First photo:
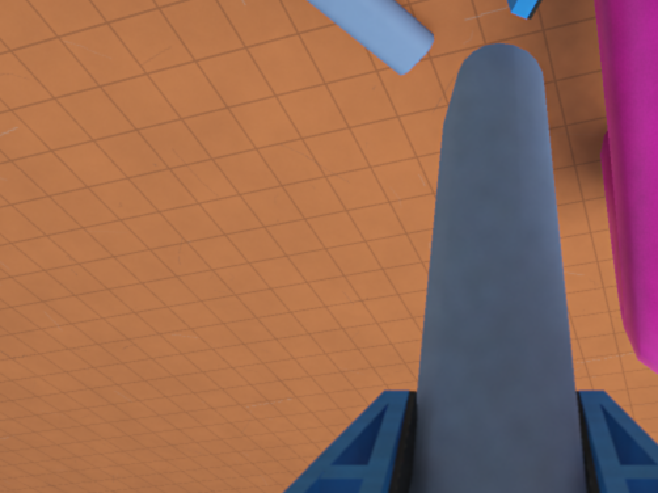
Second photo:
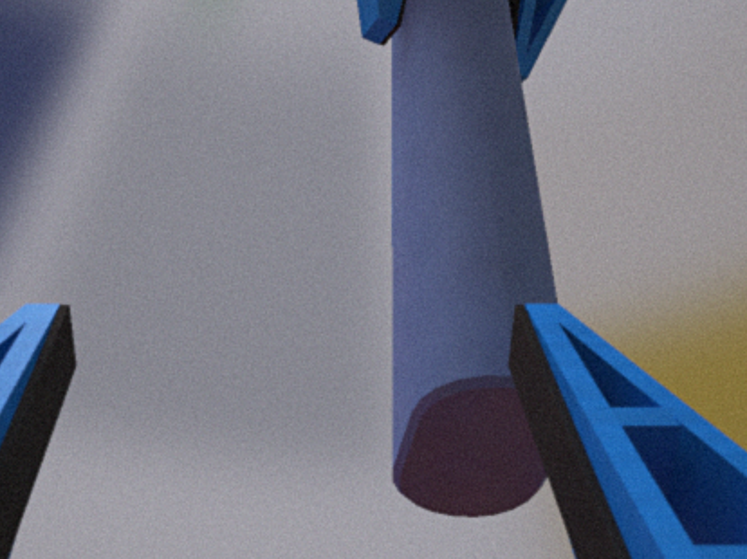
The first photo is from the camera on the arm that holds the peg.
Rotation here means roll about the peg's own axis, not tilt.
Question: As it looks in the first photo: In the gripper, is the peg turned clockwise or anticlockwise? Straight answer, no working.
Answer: Clockwise

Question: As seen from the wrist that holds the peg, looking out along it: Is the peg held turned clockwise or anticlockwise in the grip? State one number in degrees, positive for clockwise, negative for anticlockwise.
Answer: 17

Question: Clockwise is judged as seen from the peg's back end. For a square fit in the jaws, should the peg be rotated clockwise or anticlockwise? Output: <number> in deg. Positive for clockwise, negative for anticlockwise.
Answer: -17

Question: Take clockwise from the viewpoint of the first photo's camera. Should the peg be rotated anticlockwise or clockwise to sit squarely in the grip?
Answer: Anticlockwise
